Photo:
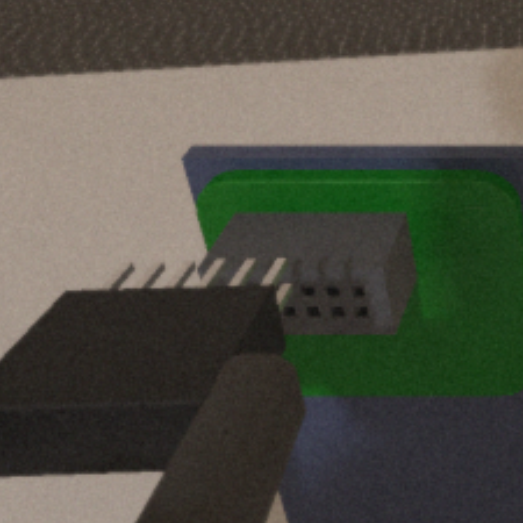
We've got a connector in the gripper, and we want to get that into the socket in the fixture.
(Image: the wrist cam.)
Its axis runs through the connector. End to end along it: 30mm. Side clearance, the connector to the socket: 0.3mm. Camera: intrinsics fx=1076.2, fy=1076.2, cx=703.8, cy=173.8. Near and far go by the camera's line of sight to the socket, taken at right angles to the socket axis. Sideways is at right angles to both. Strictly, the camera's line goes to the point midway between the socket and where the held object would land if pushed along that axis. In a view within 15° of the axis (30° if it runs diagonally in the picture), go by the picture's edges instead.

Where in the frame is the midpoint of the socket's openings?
(298, 302)
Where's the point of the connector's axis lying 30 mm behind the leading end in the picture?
(88, 441)
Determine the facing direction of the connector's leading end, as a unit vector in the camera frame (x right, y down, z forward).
[-0.05, -0.41, 0.91]
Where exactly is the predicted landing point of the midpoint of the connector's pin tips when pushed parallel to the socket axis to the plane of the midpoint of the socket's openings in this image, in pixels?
(268, 186)
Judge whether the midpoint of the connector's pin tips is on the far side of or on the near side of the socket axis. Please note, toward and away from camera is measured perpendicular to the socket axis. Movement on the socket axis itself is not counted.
near side
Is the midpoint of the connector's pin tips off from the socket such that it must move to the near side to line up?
no
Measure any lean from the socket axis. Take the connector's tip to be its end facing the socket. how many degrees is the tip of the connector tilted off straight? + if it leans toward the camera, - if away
-7°
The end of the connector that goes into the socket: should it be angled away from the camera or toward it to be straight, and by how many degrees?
Toward the camera, 7°
